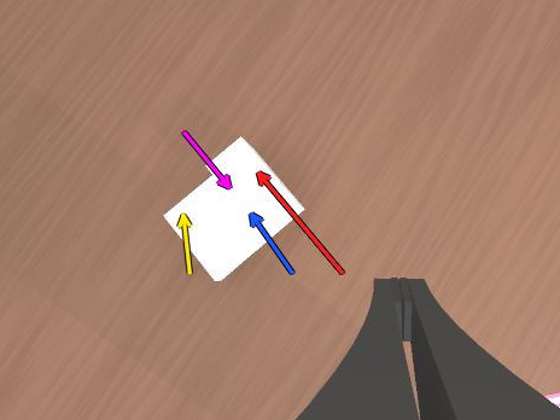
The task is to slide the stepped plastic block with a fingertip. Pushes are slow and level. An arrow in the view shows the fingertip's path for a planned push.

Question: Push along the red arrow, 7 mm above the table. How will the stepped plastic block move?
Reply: It slides, and turns counterclockwise by about 45° (seen from above).
